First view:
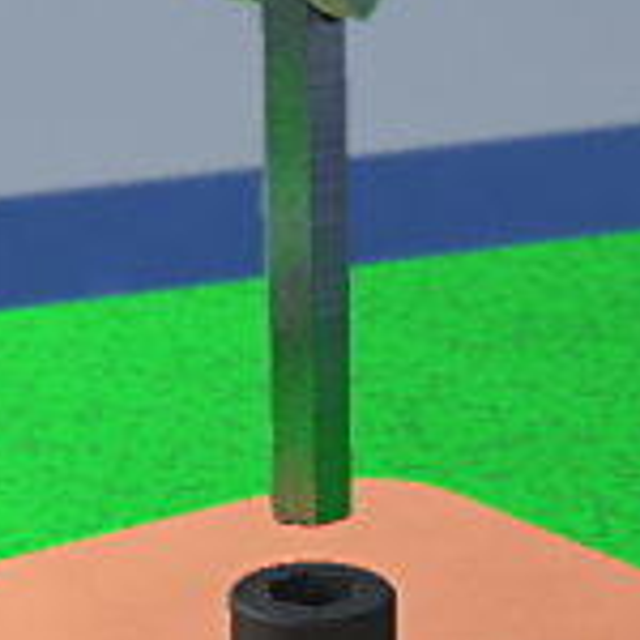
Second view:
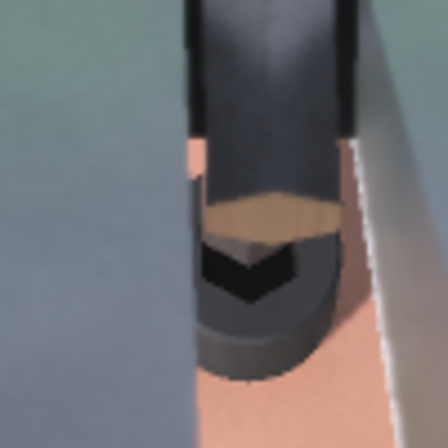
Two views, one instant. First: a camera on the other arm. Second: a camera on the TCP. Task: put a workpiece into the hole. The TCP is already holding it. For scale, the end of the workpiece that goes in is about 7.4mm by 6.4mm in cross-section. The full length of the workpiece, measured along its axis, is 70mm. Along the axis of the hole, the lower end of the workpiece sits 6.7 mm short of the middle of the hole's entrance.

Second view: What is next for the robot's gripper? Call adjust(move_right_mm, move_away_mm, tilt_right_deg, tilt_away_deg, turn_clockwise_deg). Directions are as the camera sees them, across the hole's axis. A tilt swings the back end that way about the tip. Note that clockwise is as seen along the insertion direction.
adjust(0.2, -0.1, 1, 0, 0)
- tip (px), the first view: (310,515)
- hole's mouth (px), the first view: (311,589)
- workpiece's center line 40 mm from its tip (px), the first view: (302,38)
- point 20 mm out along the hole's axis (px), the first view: (308,364)
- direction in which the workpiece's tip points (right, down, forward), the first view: [0.06, 0.95, 0.30]
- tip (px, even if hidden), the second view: (247,218)
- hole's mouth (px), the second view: (248,250)
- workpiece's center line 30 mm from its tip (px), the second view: (252,59)
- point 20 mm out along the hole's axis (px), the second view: (254,155)
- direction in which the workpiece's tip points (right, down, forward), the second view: [0.02, 0.53, 0.85]
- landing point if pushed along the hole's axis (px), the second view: (245,248)
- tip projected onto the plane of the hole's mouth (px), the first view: (311,588)
